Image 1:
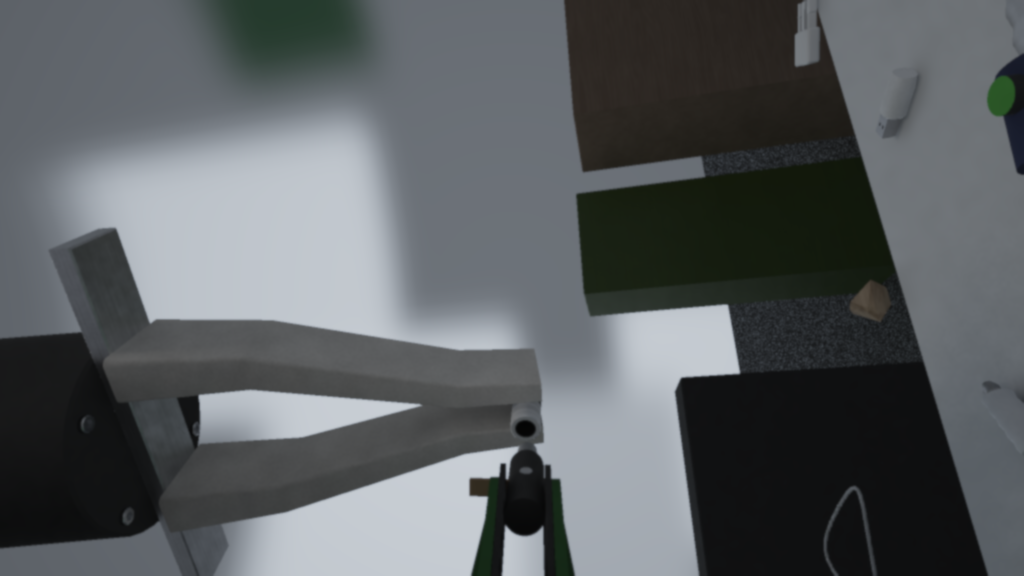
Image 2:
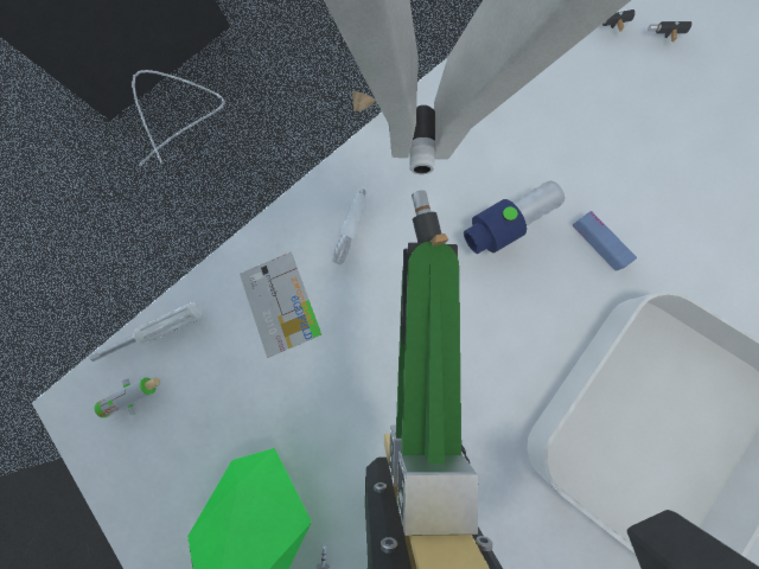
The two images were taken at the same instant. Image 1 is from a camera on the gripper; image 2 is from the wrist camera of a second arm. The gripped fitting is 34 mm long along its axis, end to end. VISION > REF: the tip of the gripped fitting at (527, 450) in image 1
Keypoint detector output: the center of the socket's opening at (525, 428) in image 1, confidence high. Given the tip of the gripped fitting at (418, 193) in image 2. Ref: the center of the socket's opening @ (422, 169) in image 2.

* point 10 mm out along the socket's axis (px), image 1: (524, 450)
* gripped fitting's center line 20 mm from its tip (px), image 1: (525, 485)
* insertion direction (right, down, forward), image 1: [0.06, -0.38, 0.92]
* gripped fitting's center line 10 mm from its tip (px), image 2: (424, 218)
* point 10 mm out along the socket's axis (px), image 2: (421, 195)
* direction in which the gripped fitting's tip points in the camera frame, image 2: [-0.22, -0.97, 0.09]
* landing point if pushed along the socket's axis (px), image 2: (419, 170)
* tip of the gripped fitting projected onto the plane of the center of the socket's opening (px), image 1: (528, 431)
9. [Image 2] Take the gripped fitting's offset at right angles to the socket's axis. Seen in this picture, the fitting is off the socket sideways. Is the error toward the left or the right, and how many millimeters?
Toward the left, 1.2 mm
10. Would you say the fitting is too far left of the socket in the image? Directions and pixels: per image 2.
Yes
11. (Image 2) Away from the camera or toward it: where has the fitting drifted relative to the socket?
Away from it
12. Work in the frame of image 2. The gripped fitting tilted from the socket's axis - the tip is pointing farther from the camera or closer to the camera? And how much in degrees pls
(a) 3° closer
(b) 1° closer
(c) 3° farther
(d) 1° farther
a
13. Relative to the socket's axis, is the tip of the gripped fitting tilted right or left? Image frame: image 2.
left
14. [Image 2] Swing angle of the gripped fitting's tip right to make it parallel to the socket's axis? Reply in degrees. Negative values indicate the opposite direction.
14
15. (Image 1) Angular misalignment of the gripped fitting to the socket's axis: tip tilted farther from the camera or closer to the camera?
farther
